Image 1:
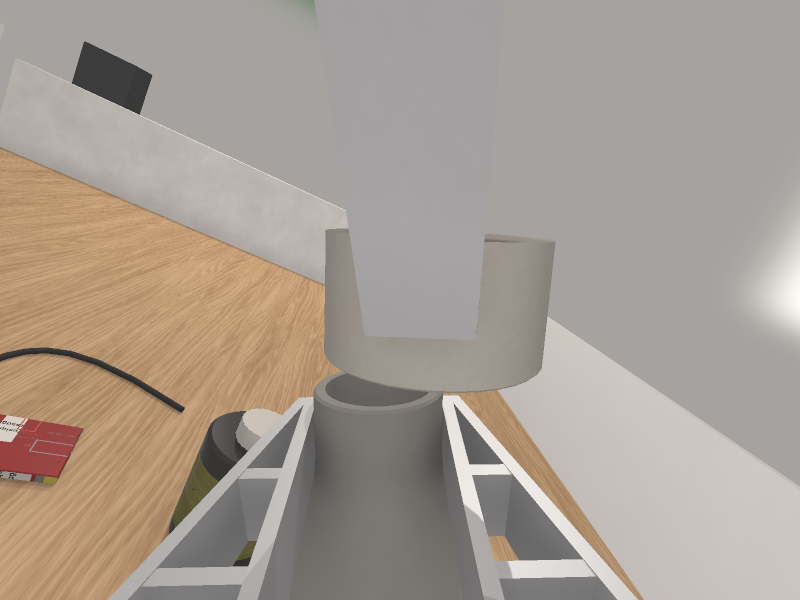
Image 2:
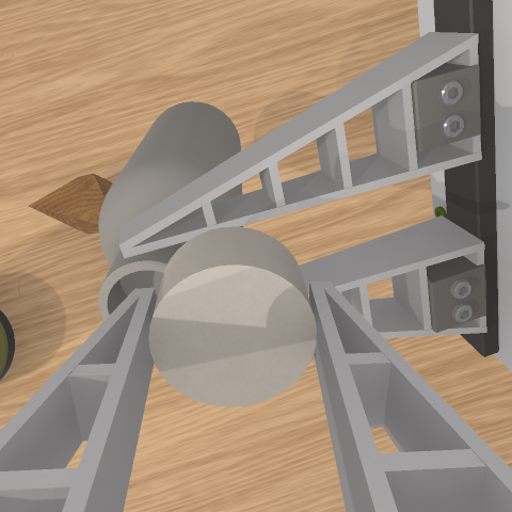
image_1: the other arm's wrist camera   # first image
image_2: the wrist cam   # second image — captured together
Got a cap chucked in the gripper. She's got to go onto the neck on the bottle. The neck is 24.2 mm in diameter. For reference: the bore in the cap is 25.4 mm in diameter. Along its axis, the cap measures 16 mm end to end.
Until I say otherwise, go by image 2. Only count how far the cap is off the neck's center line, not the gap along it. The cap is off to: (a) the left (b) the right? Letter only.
b
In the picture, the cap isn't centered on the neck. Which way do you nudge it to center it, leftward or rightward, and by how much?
Leftward, 17.2 mm
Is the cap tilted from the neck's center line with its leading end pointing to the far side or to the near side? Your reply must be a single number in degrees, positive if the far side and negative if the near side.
3.0
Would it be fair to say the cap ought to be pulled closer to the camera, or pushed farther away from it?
pushed
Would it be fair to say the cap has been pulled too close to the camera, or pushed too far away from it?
pulled
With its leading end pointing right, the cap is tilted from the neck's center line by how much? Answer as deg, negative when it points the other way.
-0.4
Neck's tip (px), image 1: [378, 385]
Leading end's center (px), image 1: [431, 352]
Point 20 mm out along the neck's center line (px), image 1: [377, 279]
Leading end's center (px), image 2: [232, 291]
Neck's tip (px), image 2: [149, 306]
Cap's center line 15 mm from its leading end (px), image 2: [233, 337]
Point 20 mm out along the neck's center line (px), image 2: [132, 367]
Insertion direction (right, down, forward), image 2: [-0.04, -0.37, 0.93]
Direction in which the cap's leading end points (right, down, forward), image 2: [-0.06, -0.33, 0.94]
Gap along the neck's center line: 12.7 mm
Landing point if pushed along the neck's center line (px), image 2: [233, 259]
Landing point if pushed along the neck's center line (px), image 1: [430, 439]
